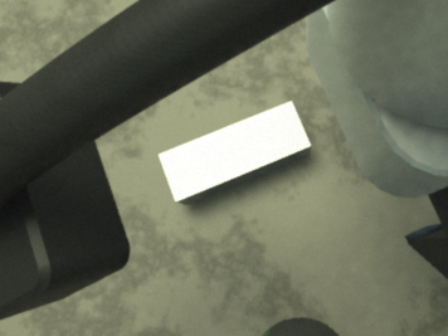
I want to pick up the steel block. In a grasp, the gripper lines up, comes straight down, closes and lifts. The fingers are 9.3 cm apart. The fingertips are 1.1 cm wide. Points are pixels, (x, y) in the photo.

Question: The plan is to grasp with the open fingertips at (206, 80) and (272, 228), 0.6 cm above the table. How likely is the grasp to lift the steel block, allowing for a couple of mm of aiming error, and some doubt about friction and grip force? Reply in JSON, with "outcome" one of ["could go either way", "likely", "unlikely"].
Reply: {"outcome": "likely"}
